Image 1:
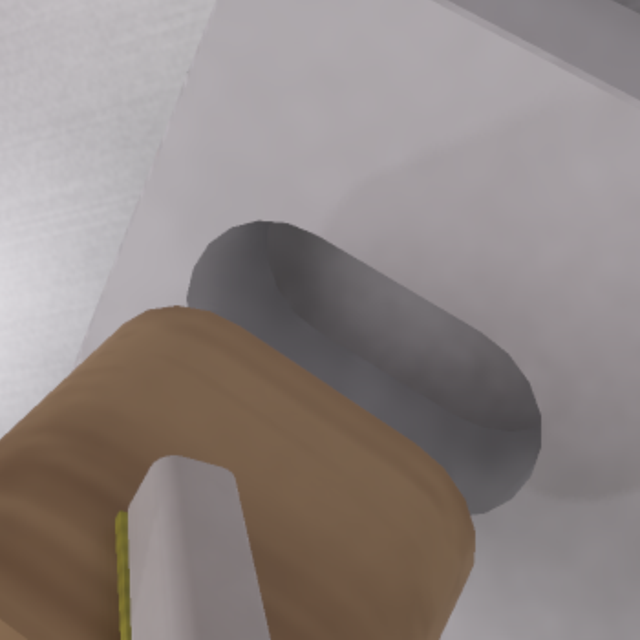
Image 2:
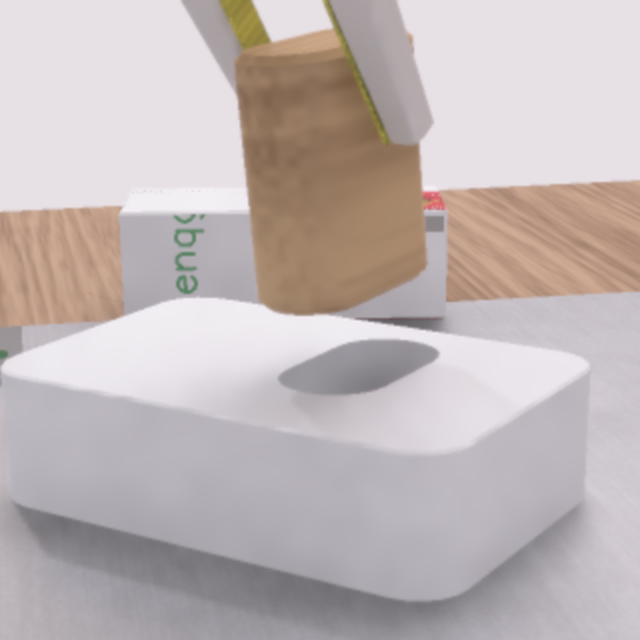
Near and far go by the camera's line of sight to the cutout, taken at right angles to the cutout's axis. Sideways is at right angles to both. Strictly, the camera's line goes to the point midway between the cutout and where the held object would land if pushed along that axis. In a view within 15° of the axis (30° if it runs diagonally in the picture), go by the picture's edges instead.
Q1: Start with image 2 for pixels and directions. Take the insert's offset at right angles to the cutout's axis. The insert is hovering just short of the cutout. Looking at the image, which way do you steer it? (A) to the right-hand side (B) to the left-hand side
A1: A
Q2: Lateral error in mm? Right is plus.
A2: -2.3 mm
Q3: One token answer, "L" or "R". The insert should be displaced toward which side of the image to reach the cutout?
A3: R
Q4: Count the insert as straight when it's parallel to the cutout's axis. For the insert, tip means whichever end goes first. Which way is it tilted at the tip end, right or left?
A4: right
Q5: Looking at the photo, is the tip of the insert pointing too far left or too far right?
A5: It's pointing too far right.
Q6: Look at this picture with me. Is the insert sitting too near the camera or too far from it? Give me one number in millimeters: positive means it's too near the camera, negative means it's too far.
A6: -1.4 mm
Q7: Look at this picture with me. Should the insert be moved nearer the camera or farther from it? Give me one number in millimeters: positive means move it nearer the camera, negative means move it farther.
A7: +1.4 mm
